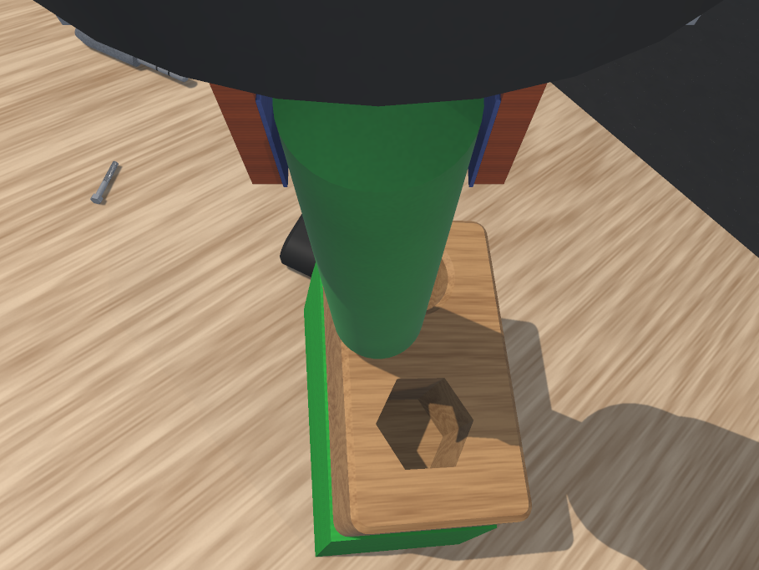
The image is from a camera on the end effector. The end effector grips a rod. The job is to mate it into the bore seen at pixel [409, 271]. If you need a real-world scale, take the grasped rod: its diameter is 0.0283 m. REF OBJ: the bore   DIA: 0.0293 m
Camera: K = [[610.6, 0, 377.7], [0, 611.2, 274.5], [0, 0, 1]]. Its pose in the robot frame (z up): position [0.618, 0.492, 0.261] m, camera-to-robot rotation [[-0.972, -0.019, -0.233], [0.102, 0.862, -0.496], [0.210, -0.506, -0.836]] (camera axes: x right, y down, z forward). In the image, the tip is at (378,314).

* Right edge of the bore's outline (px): (449,275)
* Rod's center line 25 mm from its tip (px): (378,291)
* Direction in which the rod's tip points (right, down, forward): [0.00, 0.31, 0.95]
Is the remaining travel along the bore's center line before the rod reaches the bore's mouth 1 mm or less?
No
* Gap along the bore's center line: 10.4 mm
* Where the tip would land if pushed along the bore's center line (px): (371,325)
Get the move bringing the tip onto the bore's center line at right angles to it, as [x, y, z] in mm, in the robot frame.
[-15.1, -19.6, 2.3]
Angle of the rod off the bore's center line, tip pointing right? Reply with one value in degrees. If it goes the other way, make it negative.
13
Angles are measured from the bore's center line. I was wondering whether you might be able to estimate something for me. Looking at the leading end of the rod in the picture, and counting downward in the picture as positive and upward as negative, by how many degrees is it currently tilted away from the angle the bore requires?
-6°
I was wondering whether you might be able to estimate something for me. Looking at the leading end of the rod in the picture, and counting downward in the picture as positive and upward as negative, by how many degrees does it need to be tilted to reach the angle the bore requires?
+6°
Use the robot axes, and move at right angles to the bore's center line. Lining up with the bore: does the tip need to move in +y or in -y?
-y
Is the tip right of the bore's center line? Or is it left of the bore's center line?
Left
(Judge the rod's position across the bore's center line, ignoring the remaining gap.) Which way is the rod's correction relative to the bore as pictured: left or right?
Right
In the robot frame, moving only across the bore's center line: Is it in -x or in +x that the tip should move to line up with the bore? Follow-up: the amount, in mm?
15.1 mm -x
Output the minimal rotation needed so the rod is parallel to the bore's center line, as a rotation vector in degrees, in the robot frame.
[5, -13, 2]
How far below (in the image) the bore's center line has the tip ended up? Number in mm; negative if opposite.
20.8
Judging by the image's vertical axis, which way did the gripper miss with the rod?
Down
